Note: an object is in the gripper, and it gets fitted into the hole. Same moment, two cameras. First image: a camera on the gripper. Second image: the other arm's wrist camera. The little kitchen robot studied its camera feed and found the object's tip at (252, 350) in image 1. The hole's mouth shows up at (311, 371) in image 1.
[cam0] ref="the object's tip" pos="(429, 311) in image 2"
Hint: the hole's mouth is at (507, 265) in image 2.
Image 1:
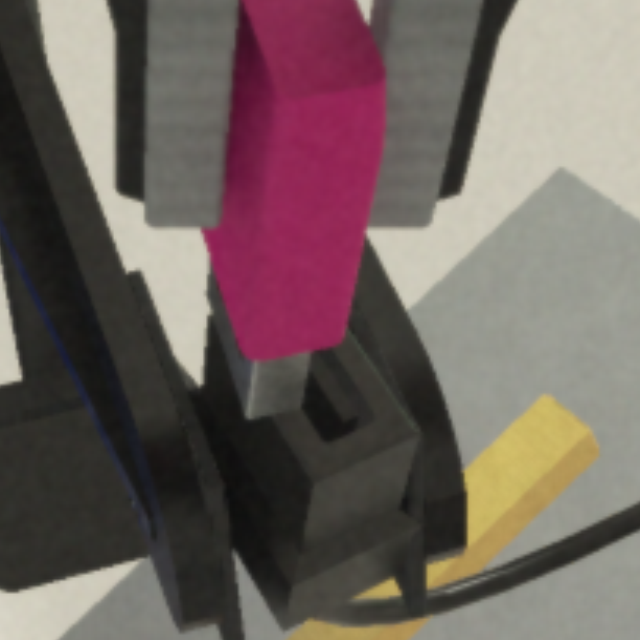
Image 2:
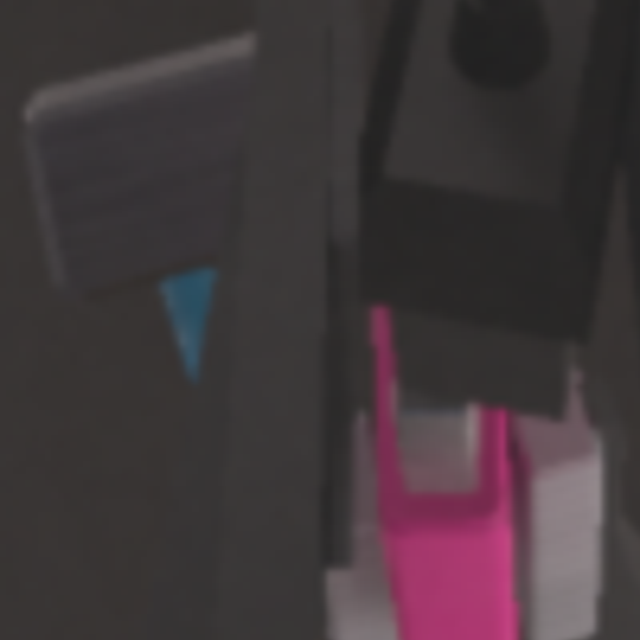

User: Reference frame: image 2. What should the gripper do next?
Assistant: Turn the object 13° counterclockwise, as seen from its back end. Shift the object 4.7 mm right and 1.3 mm to the far side. Then guide it straight in.

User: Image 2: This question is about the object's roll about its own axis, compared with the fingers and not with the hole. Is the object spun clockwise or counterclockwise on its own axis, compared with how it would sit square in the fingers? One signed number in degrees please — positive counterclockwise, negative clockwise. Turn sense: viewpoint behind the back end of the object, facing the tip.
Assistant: 14

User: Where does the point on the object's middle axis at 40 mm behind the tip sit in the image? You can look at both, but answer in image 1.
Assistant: (299, 14)

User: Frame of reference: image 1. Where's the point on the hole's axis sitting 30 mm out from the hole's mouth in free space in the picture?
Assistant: (351, 144)

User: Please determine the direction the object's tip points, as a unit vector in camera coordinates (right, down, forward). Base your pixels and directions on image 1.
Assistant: [-0.02, 0.58, 0.82]

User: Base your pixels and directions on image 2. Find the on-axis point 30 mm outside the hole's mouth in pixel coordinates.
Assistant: (514, 463)

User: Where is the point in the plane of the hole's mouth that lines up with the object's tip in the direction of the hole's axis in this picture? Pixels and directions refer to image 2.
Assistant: (428, 292)

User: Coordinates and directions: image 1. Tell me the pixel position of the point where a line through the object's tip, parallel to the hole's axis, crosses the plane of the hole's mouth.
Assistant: (250, 368)
